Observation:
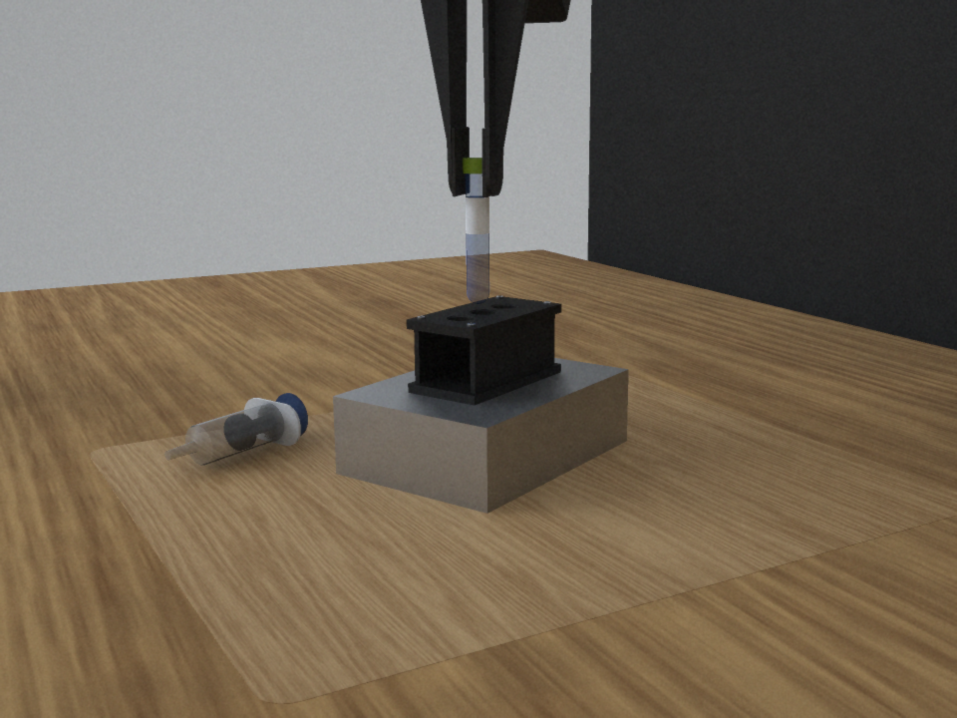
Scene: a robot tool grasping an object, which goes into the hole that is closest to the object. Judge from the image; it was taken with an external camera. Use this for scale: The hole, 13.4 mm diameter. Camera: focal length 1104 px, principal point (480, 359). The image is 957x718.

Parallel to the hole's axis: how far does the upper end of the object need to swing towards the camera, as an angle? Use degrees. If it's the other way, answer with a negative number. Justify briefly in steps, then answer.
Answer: If it were straight, the object would be seen about 79° from end-on
It's seen about 79° from end-on
Its upper end leans 79 - 79 = 0°
So: 0
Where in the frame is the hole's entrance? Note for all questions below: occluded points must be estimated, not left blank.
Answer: (483, 312)
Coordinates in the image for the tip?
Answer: (478, 303)
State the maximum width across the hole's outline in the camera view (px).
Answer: 25
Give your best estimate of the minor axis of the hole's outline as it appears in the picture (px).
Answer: 5
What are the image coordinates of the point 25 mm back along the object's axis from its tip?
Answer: (477, 257)
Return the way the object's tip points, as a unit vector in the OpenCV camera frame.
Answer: [0.01, 0.97, 0.23]
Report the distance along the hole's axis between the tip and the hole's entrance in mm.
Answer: 3.6 mm
